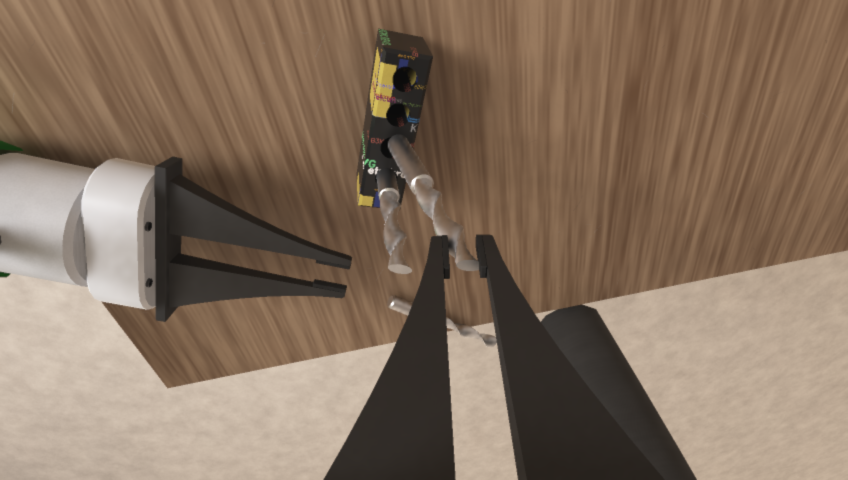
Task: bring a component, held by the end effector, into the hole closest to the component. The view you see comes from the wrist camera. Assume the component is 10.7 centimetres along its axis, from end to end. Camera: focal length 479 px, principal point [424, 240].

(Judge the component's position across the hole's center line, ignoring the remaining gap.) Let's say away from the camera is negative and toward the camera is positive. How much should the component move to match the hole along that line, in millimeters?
-4.0 mm

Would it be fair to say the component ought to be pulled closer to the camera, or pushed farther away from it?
pushed

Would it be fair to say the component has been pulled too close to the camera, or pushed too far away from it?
pulled

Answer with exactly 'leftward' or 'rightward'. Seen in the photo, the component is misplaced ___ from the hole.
rightward

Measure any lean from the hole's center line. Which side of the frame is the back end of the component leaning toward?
Right

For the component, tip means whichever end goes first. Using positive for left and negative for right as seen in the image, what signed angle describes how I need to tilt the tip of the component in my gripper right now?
-8.5°

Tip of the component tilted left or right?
Left
